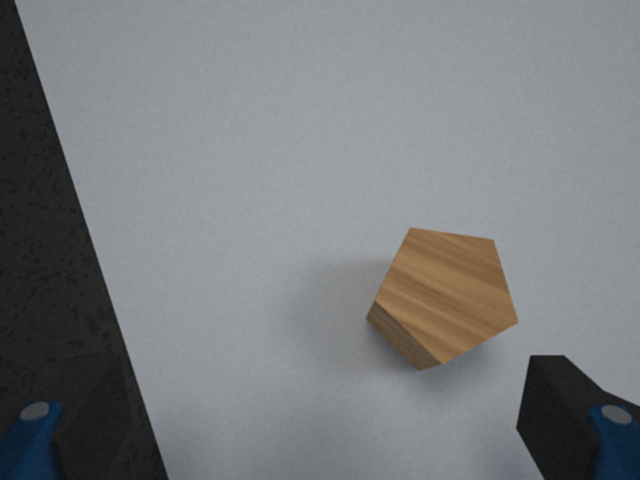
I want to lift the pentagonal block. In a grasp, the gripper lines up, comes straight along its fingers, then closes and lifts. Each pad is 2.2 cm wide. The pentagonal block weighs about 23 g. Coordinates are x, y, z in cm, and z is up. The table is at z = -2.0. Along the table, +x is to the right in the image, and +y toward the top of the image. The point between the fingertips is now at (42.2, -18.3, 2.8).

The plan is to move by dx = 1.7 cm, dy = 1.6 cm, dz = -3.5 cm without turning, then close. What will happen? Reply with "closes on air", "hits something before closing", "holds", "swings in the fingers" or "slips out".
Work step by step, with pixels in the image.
Open fingertips: (229, 341) and (521, 343)
Their height above the table: 1.3 cm
Way in: clear.
The fingers overlap it by 2.1 cm from their tips.
Width at the pads: 3.1 cm
Once gripped, the pads press on it about 20° from head-on.
Weight: about 23 g
Center of mass: (434, 300)
The pads can hold that.
Answer: holds

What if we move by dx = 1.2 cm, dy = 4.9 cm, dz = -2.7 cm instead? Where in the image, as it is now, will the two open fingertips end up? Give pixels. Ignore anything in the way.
(217, 237) and (502, 238)

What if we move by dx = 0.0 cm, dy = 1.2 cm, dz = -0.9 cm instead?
(146, 344) and (501, 346)
